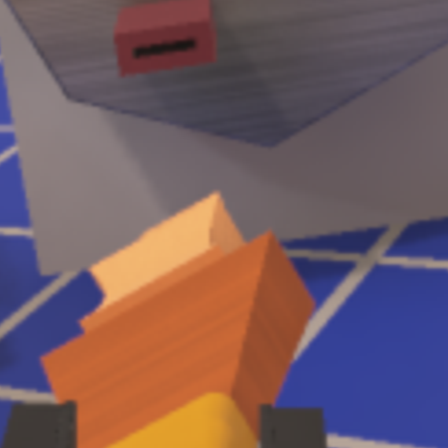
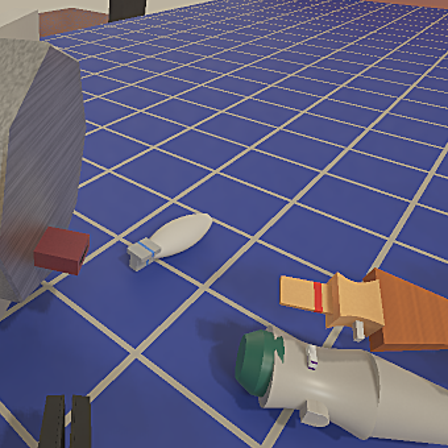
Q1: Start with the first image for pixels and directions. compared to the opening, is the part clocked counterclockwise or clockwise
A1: counterclockwise
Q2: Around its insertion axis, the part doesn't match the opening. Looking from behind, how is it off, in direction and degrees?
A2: Counter-clockwise by 21°
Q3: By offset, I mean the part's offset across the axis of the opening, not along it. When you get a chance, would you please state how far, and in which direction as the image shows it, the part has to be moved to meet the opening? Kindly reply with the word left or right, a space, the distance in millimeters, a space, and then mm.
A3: left 4.7 mm
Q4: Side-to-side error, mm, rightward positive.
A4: 4.7 mm
